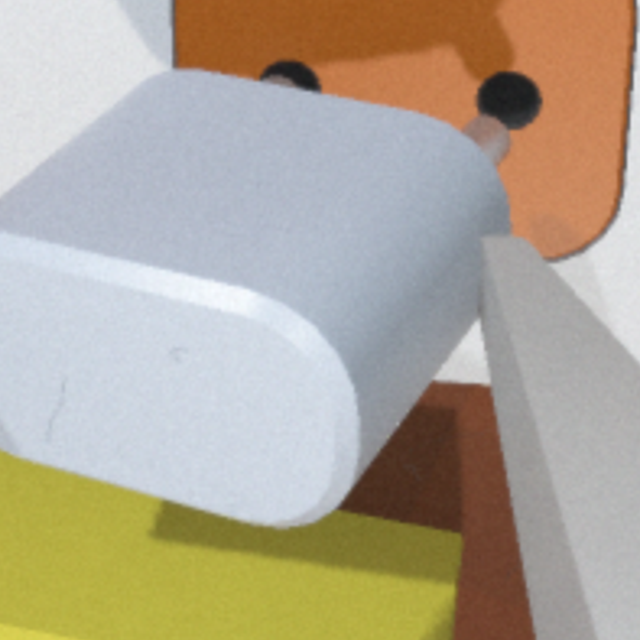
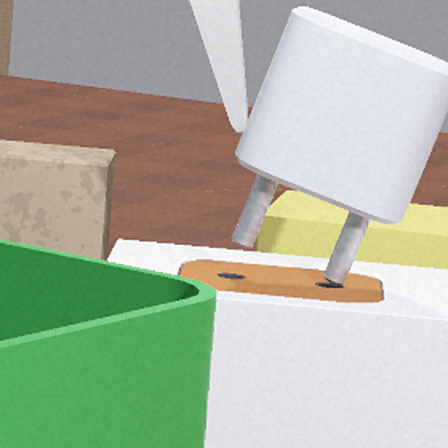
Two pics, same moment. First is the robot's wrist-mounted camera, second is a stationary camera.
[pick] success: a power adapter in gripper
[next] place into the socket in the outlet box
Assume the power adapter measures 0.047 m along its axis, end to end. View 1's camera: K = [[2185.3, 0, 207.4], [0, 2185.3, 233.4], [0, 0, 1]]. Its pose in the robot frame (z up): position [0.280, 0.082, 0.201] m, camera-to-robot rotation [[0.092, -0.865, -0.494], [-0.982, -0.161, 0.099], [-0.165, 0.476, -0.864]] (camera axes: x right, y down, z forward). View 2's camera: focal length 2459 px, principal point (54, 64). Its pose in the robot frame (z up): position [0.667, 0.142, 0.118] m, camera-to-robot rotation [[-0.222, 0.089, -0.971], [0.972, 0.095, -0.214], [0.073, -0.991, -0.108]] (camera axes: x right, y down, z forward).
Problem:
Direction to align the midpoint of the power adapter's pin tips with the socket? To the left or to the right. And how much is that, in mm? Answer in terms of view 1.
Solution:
0.8 mm right
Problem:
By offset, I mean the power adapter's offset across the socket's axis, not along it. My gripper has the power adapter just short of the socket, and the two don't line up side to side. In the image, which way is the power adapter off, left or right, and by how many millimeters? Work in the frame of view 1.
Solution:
Left, 0.8 mm
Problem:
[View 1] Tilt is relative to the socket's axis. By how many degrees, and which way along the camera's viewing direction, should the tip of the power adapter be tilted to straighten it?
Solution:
3° away from the camera
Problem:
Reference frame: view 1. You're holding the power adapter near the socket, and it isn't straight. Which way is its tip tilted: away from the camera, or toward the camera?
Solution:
toward
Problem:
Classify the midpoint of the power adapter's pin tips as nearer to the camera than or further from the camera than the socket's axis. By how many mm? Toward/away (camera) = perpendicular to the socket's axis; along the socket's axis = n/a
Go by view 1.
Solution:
0.7 mm further
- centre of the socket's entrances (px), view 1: (398, 95)
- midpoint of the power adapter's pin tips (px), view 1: (383, 116)
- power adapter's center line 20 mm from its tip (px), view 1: (285, 217)
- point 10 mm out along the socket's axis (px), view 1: (387, 146)
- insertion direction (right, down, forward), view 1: [0.17, -0.48, 0.86]
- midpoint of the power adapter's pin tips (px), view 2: (286, 263)
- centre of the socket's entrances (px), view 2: (280, 280)
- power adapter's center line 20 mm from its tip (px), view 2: (325, 168)
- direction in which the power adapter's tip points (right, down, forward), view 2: [-0.36, 0.92, 0.13]
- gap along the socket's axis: 3.4 mm
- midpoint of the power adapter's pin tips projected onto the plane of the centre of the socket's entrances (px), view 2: (285, 280)
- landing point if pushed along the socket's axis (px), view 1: (387, 99)
